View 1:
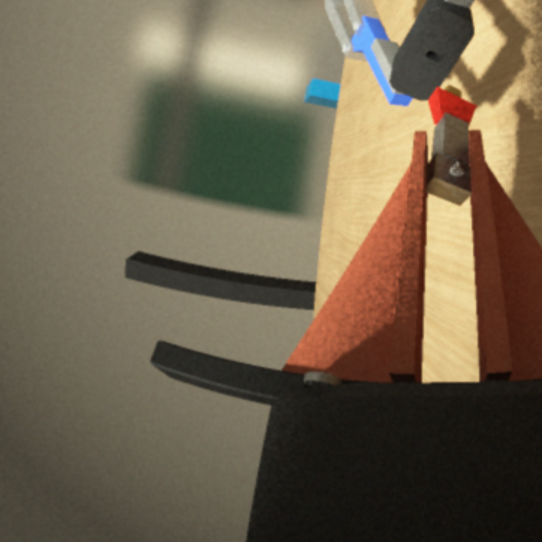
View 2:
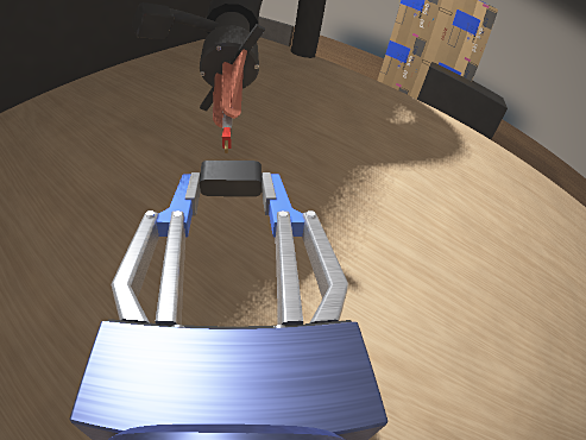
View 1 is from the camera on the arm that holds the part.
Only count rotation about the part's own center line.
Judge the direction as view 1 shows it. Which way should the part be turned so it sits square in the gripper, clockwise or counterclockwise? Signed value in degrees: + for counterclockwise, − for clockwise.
30.6

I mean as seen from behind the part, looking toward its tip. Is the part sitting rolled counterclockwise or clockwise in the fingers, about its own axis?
clockwise
